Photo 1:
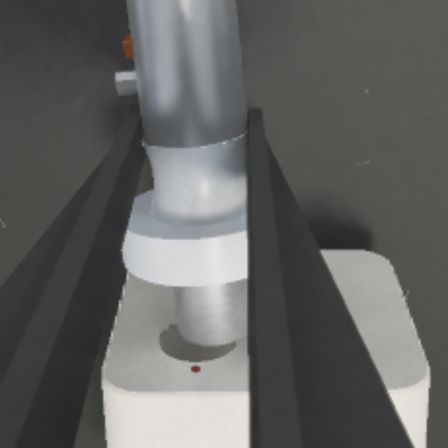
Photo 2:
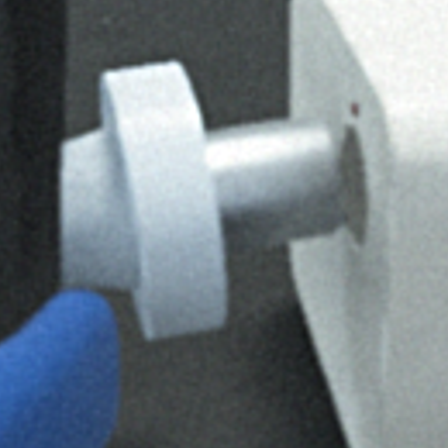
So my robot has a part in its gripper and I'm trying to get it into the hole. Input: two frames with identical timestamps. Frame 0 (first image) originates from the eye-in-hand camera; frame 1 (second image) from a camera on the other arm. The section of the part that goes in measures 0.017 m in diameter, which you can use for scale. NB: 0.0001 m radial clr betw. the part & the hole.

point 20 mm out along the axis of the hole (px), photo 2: (209, 197)
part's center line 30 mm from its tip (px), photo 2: (114, 209)
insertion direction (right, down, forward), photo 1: [0.02, 0.95, 0.31]

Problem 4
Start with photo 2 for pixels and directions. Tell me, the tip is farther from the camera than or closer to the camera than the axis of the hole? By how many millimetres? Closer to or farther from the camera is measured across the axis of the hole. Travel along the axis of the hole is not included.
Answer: farther, 3.8 mm

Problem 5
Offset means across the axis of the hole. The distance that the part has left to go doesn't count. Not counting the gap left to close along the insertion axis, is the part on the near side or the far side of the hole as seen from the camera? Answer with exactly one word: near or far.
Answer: far

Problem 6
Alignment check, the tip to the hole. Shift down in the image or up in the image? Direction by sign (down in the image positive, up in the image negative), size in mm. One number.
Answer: 1.9

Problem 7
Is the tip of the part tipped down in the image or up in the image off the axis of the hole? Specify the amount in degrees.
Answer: up, 5.1 deg
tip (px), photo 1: (217, 327)
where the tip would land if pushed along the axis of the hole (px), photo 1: (217, 338)
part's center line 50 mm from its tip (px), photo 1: (193, 107)
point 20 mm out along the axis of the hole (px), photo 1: (195, 257)
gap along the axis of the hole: 2.8 mm
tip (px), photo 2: (327, 174)
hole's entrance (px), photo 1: (198, 338)

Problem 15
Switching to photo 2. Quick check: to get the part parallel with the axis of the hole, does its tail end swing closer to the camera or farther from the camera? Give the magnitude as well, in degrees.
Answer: farther, 2.3 deg

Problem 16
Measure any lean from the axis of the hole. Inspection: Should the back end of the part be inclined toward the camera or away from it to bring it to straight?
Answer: The back end should be inclined 2.3° away from the camera.
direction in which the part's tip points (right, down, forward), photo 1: [0.09, 0.96, 0.25]
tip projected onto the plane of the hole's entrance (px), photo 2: (347, 172)
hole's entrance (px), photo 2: (353, 186)
